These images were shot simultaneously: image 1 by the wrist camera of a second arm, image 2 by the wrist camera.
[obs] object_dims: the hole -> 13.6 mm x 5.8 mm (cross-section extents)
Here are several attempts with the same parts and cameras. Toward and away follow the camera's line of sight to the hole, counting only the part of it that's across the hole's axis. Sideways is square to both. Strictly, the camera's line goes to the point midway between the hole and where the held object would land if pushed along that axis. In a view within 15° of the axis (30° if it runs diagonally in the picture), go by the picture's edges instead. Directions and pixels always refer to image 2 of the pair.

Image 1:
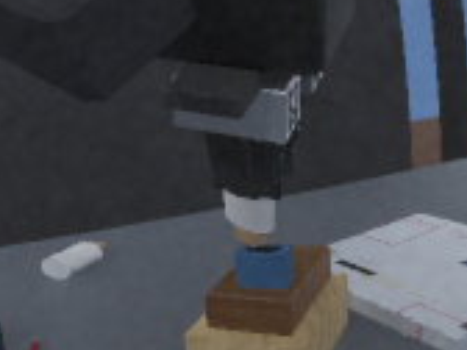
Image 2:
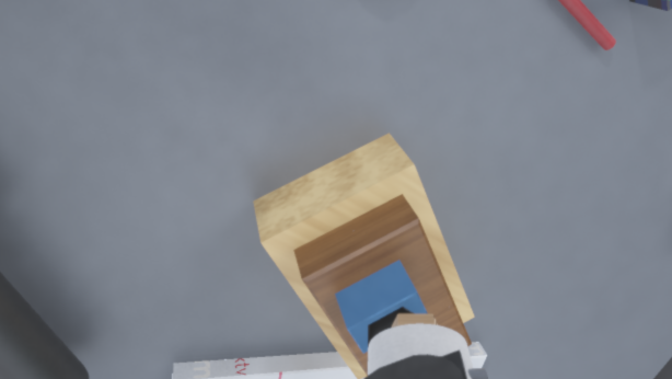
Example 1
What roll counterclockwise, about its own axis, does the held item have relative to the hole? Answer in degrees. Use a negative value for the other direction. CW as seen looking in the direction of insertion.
-23
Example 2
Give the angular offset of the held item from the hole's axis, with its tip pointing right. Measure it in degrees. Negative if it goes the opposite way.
12
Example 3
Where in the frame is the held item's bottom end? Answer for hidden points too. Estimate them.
[414, 323]
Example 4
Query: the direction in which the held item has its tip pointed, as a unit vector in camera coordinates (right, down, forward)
[-0.04, -0.31, 0.95]

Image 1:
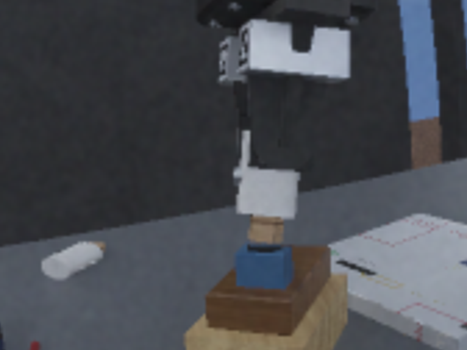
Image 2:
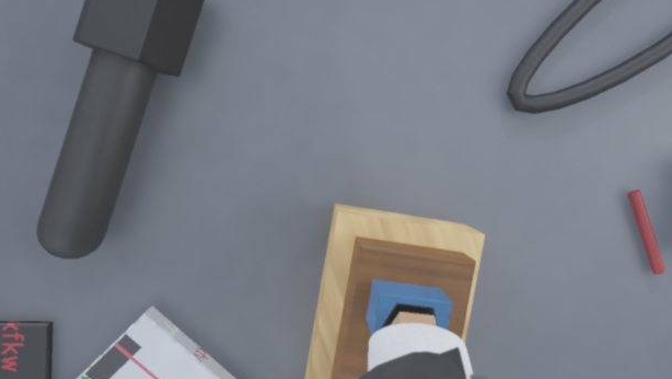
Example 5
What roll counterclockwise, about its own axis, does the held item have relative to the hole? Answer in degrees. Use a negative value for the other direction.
3
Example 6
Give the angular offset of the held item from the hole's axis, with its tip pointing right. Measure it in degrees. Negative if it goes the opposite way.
13
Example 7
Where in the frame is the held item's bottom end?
[414, 323]
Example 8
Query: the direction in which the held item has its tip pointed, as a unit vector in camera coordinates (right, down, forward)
[-0.04, -0.31, 0.95]

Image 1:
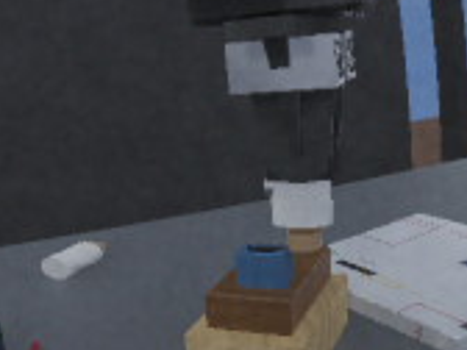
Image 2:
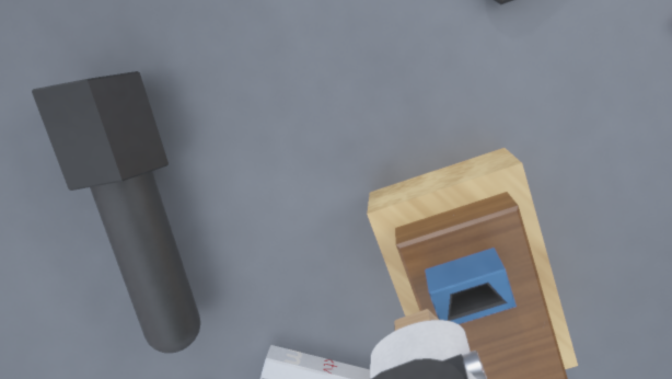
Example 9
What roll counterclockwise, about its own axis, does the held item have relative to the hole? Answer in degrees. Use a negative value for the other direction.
2
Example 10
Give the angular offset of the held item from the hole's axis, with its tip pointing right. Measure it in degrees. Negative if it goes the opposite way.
0
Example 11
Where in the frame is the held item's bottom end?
[414, 323]
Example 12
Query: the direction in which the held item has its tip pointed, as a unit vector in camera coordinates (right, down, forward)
[-0.04, -0.31, 0.95]

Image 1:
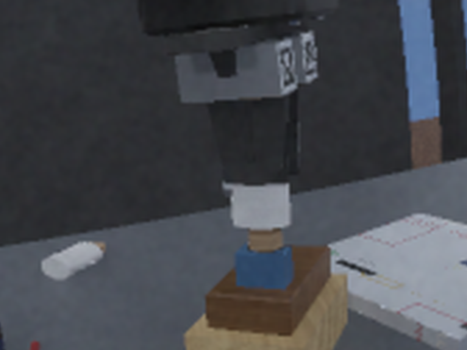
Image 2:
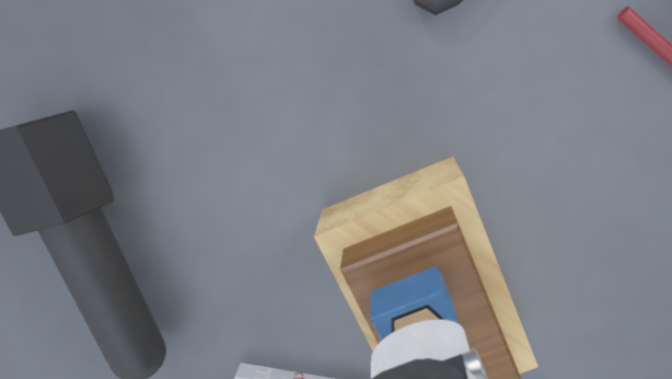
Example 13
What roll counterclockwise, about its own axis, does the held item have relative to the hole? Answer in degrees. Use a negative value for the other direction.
0
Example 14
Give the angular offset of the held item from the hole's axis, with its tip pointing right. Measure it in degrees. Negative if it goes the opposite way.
0
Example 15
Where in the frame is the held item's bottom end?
[414, 323]
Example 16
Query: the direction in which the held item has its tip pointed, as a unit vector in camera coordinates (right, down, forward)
[-0.04, -0.31, 0.95]
